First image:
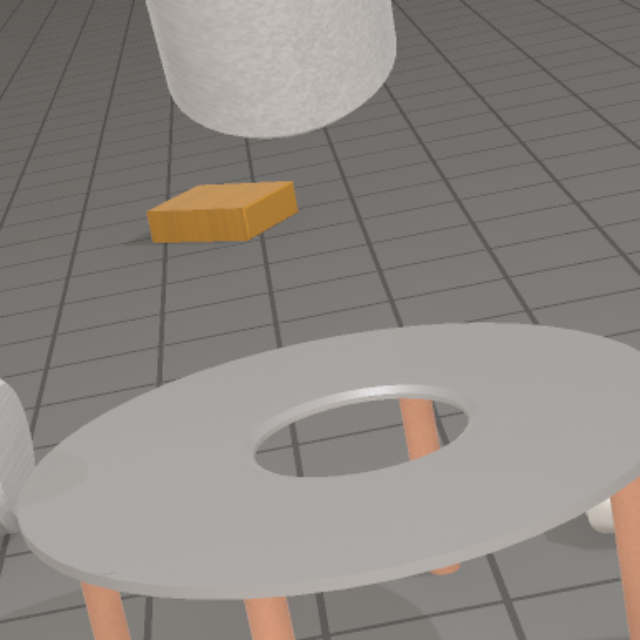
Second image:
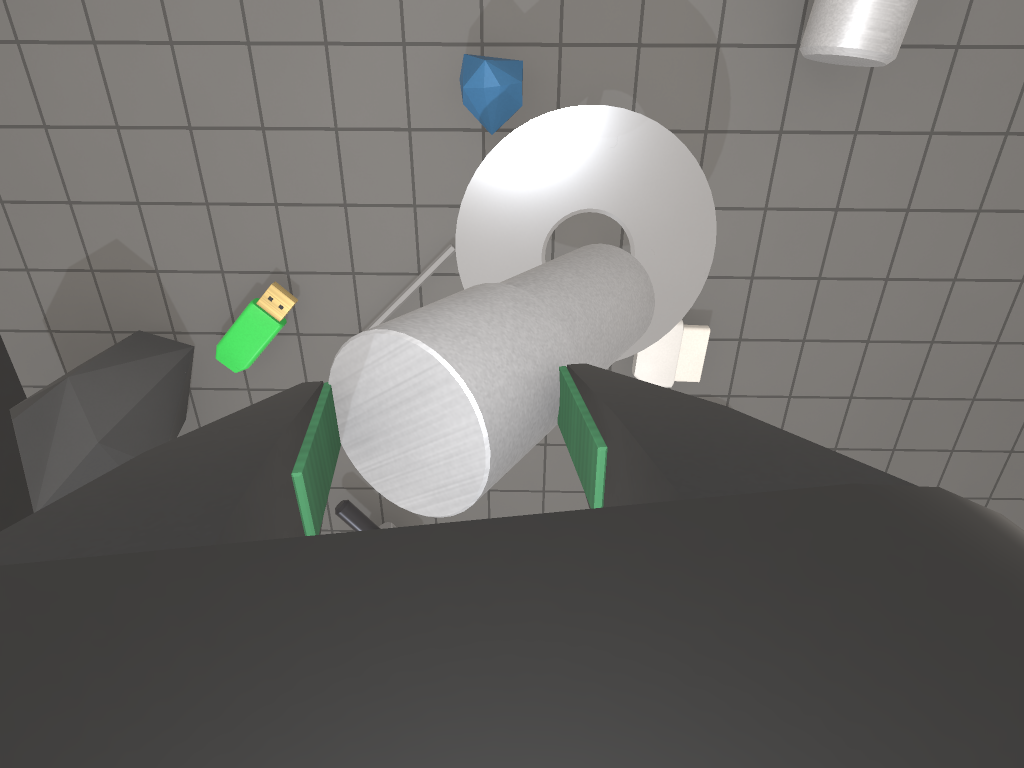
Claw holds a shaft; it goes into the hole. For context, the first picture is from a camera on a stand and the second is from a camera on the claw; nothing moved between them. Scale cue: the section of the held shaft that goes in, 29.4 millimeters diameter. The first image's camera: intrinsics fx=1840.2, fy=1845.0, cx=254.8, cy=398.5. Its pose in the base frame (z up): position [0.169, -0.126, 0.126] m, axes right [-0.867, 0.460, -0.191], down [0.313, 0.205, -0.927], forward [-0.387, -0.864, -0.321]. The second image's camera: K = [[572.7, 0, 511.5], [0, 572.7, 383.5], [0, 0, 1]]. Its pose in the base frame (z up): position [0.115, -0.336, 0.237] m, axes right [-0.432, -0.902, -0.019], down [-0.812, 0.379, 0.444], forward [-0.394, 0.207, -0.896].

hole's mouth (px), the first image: [359, 428]
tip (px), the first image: [283, 71]
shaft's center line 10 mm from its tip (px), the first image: [270, 8]
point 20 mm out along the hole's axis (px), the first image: [333, 289]
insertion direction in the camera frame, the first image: [0.19, 0.93, 0.32]
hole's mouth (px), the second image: [588, 256]
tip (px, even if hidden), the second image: [603, 297]
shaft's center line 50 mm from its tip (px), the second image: [509, 358]
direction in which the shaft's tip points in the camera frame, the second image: [0.50, -0.36, 0.78]
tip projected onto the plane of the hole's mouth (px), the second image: [585, 253]
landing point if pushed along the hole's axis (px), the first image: [351, 432]
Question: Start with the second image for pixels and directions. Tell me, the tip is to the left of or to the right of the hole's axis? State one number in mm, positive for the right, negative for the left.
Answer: -0.8
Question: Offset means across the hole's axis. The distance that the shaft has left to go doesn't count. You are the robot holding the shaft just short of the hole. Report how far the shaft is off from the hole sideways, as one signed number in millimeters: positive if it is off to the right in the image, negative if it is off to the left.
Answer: -0.8 mm
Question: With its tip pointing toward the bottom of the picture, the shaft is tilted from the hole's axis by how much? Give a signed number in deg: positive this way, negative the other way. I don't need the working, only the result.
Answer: 1
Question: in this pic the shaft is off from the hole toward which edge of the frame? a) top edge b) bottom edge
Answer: a
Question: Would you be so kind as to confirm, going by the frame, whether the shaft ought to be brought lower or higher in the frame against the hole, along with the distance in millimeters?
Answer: Lower, 1.1 mm
